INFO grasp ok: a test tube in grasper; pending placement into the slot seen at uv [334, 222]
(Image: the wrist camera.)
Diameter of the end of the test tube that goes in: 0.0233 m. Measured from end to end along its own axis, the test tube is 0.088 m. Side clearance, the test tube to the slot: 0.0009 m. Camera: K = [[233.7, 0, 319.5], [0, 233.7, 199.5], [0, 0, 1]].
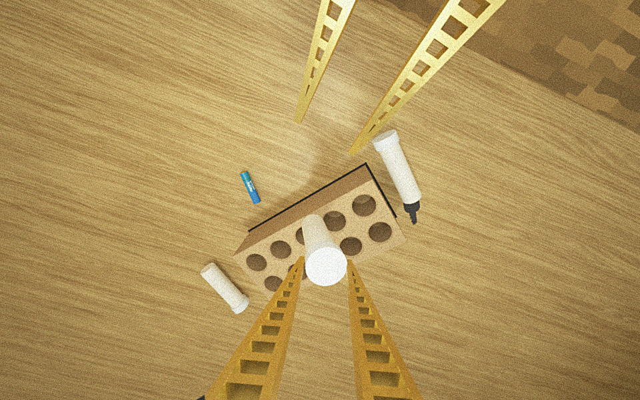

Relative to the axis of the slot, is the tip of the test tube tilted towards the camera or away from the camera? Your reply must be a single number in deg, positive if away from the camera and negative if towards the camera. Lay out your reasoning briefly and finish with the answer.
If it were straight, the test tube would be seen about 28° from end-on
It's seen about 19° from end-on
Its rear end leans 28 - 19 = 9° towards the camera, so its tip points away from the camera
Final answer: 9
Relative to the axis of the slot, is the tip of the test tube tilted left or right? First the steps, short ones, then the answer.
Tip at [313, 224]
50 mm back along its center line: [319, 244]
If it were straight, that would be at [307, 252]
The difference has a component of 11.2 px right
At about 1.2 px/mm, that's 11.2 / 1.2 = 9.3 mm
Its rear end leans asin(9.3 / 50) = 11° that way, so its tip points left
Final answer: Left
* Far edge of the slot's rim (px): [332, 232]
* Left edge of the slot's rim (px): [322, 220]
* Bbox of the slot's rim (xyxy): [322, 211, 345, 232]
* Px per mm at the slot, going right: 0.9
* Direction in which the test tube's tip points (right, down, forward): [-0.13, -0.22, 0.97]
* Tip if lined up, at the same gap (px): [334, 227]
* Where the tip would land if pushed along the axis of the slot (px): [314, 219]
